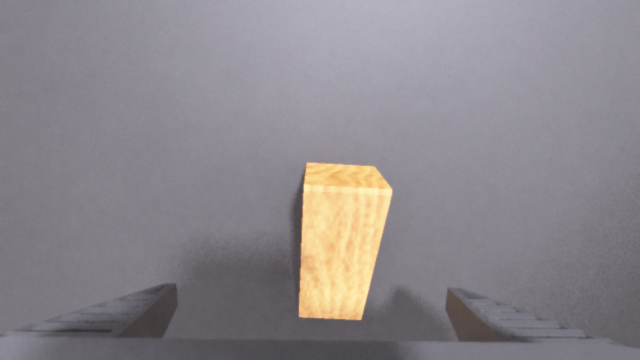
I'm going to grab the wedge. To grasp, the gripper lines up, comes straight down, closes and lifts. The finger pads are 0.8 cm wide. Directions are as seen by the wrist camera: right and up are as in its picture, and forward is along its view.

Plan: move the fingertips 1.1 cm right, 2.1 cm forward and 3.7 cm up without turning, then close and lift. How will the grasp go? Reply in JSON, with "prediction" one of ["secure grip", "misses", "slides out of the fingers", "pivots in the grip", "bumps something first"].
{"prediction": "secure grip"}

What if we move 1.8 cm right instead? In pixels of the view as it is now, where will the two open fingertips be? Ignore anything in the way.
[233, 294] and [501, 298]

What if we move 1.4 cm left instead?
[132, 294] and [402, 298]

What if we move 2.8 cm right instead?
[265, 294] and [533, 298]
